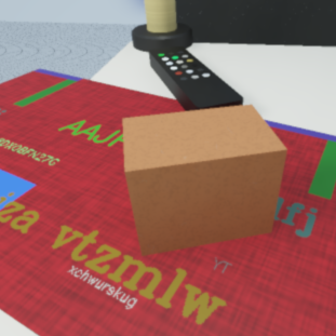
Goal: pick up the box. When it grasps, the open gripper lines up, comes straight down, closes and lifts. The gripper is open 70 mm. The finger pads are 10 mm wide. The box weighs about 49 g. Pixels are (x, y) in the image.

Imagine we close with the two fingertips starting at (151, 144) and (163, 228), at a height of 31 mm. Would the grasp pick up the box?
Yes
